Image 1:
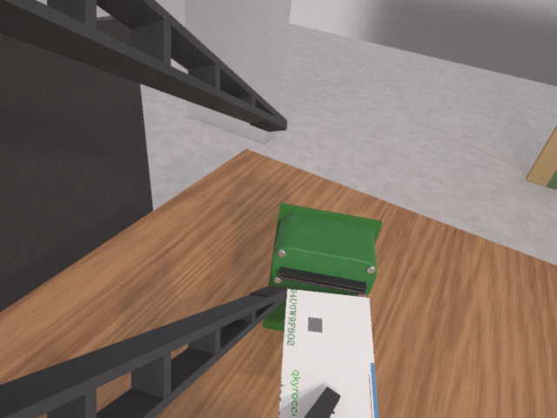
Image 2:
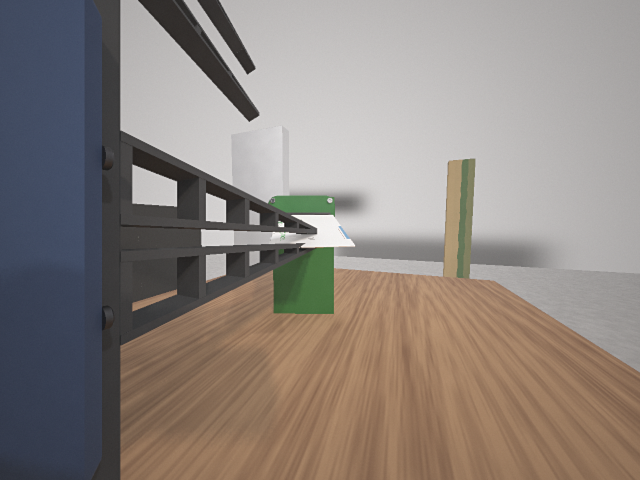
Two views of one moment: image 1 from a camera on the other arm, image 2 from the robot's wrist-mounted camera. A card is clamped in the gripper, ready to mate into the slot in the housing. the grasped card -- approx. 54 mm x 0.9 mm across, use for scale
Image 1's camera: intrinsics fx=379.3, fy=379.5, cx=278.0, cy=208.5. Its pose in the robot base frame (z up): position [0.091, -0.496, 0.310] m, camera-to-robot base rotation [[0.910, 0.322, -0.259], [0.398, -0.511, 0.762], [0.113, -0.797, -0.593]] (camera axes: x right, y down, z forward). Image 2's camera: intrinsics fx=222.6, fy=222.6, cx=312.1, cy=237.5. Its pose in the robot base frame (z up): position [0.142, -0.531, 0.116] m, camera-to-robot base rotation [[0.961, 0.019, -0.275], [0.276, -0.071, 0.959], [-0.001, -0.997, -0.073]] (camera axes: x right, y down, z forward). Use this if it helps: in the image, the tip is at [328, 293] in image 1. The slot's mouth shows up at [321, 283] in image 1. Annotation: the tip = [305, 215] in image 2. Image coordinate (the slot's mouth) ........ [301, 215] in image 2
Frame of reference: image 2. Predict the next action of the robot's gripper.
Swing the card's back end 5 degrees left and 15 degrees up in the image, pivoting on its tip. Shift the card 4.6 mm left. Then push it straight in.
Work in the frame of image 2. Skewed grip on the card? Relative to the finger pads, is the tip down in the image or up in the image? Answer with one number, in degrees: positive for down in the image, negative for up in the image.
-19
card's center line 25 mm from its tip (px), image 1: [328, 330]
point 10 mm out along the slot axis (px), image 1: [321, 295]
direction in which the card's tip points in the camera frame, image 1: [0.08, -0.77, 0.63]
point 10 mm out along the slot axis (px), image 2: [300, 215]
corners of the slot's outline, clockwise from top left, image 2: [274, 214], [328, 214], [328, 216], [274, 216]
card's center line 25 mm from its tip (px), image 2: [306, 221]
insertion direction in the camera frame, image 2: [0.01, -0.07, 1.00]
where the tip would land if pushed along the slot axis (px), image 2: [305, 215]
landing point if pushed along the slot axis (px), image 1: [328, 285]
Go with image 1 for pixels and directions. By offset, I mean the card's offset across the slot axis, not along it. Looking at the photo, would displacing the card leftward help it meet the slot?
Yes
